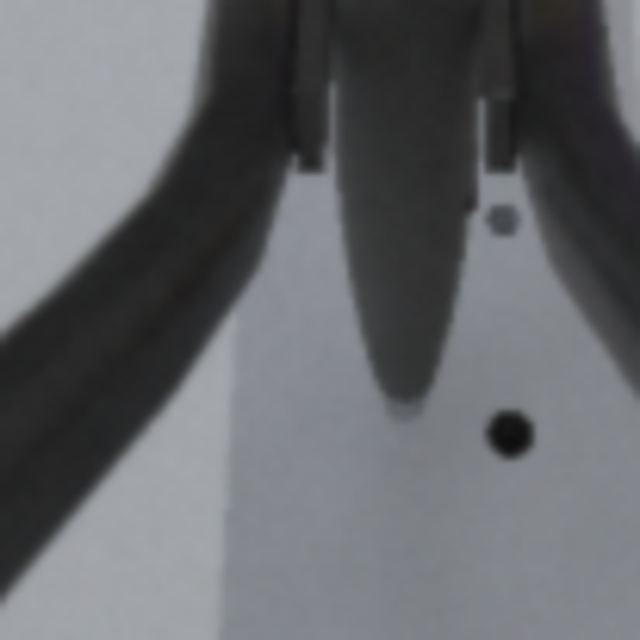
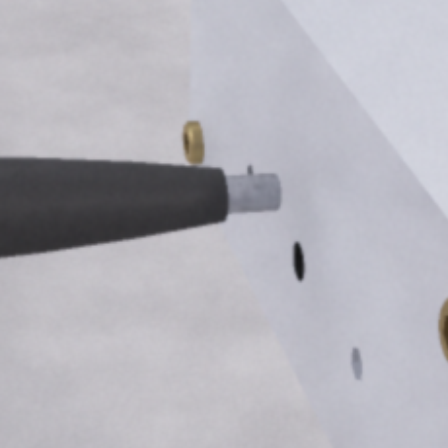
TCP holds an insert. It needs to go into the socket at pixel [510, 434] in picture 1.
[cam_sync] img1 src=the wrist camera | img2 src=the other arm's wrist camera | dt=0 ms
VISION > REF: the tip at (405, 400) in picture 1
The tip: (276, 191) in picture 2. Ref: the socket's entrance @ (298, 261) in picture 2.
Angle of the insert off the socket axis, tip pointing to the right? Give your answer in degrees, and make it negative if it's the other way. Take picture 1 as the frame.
1

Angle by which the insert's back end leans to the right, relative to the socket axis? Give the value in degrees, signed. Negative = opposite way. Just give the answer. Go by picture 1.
-1

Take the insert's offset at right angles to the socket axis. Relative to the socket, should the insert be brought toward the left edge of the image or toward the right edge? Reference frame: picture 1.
It should be brought toward the right edge.

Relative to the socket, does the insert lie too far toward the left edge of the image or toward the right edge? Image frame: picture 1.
It lies too far toward the left edge.
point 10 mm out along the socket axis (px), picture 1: (517, 377)
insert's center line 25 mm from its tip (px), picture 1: (405, 246)
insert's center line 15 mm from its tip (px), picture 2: (115, 201)
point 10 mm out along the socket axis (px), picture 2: (198, 271)
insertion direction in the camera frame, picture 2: [0.95, -0.12, 0.30]
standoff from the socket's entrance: 3.0 mm
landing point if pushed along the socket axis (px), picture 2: (307, 189)
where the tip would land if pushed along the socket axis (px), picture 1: (404, 417)

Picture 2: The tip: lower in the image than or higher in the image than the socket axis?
higher

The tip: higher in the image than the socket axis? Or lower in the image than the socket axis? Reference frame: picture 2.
higher
